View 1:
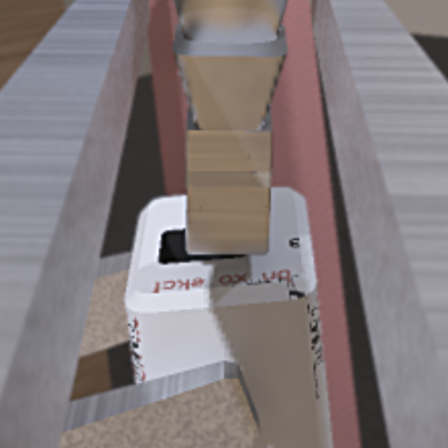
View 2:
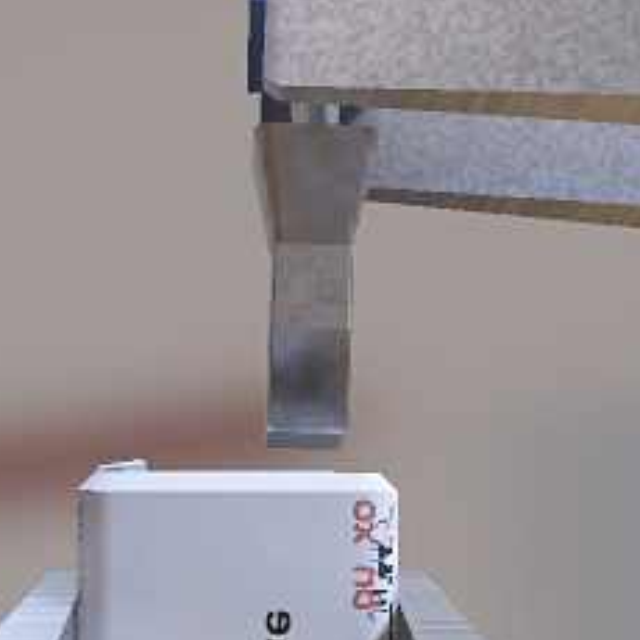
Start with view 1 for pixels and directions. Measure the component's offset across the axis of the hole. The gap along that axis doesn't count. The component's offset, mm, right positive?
3.9 mm
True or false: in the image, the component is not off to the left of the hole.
True
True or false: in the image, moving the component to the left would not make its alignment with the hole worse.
True
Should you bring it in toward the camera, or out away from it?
Out away from it
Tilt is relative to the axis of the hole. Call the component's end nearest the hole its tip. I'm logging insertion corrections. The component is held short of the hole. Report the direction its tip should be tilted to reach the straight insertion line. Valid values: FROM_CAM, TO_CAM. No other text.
TO_CAM
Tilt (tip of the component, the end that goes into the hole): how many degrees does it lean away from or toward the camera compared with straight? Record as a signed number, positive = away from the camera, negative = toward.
2.5°
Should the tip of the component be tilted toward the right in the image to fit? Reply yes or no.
yes
